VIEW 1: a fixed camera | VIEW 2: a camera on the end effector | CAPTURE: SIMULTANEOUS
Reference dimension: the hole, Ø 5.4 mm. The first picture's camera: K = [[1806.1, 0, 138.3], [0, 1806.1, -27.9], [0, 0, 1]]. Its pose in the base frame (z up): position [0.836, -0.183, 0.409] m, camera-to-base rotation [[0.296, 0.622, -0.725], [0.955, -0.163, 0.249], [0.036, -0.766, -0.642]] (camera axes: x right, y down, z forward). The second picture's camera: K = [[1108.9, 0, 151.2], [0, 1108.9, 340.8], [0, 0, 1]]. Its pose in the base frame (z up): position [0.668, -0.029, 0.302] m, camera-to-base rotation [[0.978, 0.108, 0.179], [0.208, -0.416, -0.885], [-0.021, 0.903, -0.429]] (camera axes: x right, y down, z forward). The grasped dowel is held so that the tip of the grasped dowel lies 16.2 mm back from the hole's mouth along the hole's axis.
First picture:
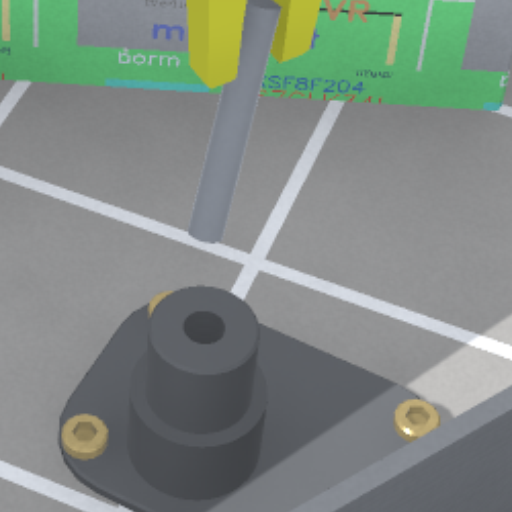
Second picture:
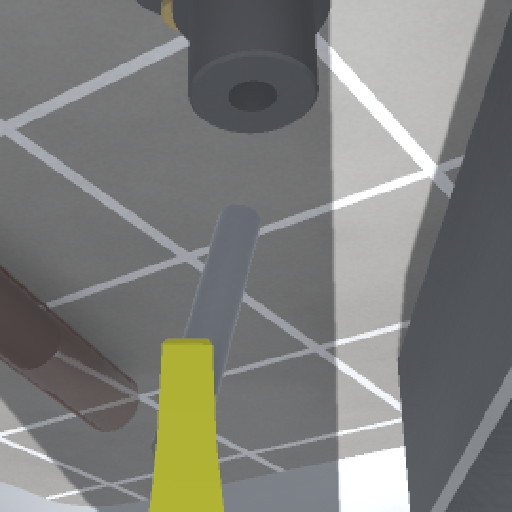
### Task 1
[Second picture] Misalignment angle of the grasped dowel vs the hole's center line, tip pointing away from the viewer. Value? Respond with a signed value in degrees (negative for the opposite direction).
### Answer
19

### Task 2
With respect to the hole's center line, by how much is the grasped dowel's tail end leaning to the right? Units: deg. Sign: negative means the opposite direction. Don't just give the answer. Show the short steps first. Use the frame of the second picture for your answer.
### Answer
Tip at x=239, y=221
10 mm back along its center line: x=222, y=285
If it were straight, that would be at x=240, y=306
The difference has a component of 17.9 px to the left
At about 10.07 px/mm, that's 17.9 / 10.07 = 1.8 mm
Its tail end leans asin(1.8 / 10) = 10° that way, so its tip points to the right
Answer: -10

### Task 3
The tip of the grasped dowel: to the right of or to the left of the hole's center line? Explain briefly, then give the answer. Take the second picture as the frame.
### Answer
Tip at x=239, y=221, hole at x=252, y=96
Gap along the axis ≈ 16.2 mm
Pushed straight in, it lands at x=237, y=96
Its miss has a component of 15.0 px to the left
Scale that way ≈ 9.06 px/mm
Offset = 15.0 / 9.06 = 1.7 mm
Answer: left

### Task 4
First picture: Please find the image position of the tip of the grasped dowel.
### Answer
x=205, y=233

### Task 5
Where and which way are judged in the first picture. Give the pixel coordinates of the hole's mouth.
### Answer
x=204, y=327

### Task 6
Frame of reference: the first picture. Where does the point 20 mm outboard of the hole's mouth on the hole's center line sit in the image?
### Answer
x=214, y=222

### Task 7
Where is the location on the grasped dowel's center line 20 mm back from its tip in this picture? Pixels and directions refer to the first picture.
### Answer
x=241, y=88

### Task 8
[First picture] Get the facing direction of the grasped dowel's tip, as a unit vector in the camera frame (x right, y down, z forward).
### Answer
[-0.20, 0.92, 0.34]

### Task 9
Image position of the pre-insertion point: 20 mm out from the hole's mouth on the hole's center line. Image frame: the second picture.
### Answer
x=256, y=253

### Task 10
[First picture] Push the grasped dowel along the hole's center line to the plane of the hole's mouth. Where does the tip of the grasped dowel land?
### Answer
x=197, y=318

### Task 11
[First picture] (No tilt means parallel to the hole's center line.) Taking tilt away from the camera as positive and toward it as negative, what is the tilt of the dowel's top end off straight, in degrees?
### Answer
+20°
